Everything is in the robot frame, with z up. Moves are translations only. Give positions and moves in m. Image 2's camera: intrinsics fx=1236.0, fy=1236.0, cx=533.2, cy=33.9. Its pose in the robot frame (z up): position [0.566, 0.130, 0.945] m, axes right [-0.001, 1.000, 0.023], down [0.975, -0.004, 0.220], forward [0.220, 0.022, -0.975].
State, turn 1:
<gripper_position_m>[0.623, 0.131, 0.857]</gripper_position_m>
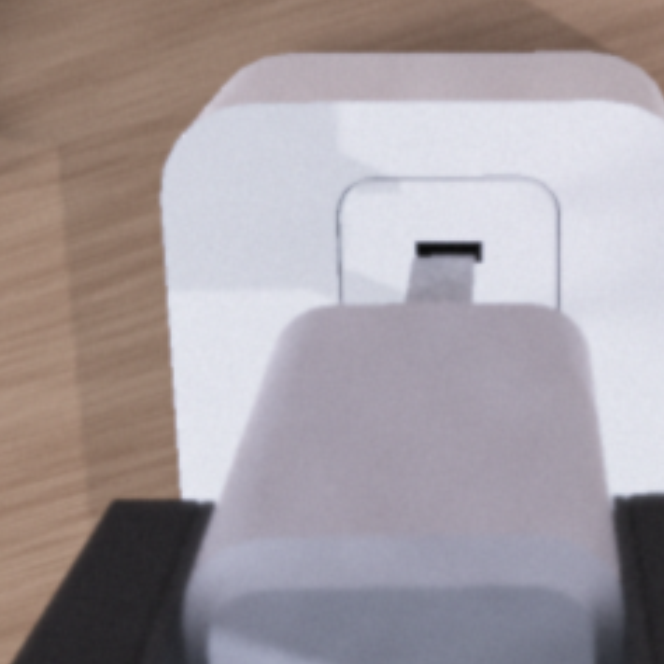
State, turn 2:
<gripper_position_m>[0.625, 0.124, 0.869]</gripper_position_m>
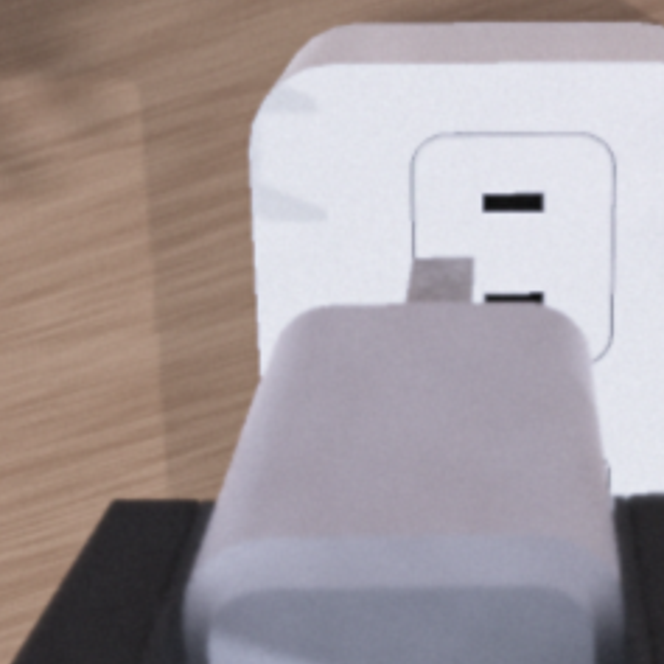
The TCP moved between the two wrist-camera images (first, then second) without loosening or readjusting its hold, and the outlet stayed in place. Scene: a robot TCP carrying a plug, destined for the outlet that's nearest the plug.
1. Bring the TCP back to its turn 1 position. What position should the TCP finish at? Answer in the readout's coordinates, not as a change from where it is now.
[0.623, 0.131, 0.857]
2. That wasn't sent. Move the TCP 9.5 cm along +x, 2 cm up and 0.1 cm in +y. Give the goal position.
[0.720, 0.125, 0.889]
